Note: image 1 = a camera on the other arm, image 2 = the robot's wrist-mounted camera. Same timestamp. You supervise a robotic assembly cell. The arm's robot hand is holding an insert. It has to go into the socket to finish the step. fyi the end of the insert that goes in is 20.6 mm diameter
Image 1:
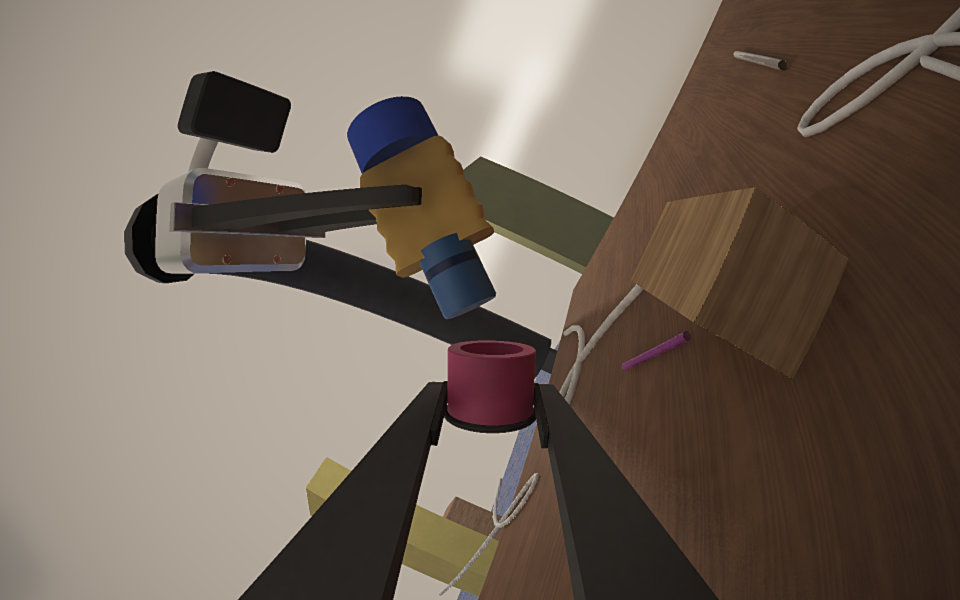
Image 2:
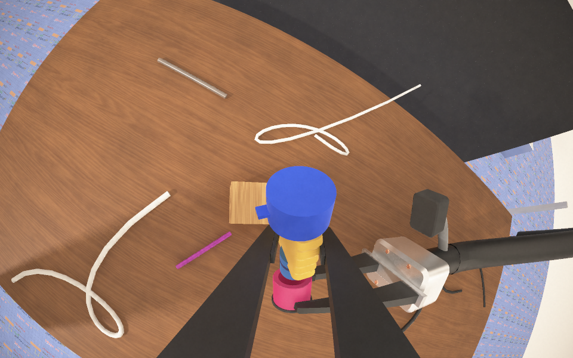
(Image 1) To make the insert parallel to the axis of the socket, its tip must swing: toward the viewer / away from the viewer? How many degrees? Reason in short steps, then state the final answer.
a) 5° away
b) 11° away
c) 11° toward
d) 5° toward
If it were straight, the insert would be seen about 84° from end-on
It's seen about 95° from end-on
Its rear end leans 95 - 84 = 11° away from the viewer, so its tip points toward the viewer
Answer: b
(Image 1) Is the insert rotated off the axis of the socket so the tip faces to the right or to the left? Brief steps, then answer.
Tip at [471, 307]
50 mm back along its center line: [416, 188]
If it were straight, that would be at [474, 168]
The difference has a component of 59.9 px to the left
At about 2.71 px/mm, that's 59.9 / 2.71 = 22.1 mm
Its rear end leans asin(22.1 / 50) = 26° that way, so its tip points to the right
Answer: right
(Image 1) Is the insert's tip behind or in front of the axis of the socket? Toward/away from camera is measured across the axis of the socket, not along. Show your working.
Image 1: tip at [471, 307], socket at [491, 348]
Image 2: tip at [293, 268], socket at [292, 276]
Let g be the gap along the axis, d the offset away from image 1's camera, and s the offset to the right in image 1
s ≈ -7.6 mm
In image 1 it looks 14.2 mm out along the axis: 0.98 g + 0.2 d + 0.01 s = 14.2
In image 2 it looks 0.7 mm across the axis (right is positive): -0.91 d - 0.41 s = 0.7
Solving: g = 14.0 mm, d = 2.7 mm
Answer: behind
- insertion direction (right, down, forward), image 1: [-0.02, 0.99, 0.10]
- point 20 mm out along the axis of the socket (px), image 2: [293, 255]
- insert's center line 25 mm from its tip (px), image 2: [295, 251]
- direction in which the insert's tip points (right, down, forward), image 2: [-0.01, 0.72, 0.69]
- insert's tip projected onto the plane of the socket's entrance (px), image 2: [293, 282]
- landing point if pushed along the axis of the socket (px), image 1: [470, 346]
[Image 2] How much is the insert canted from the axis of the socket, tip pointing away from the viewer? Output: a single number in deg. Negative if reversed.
28
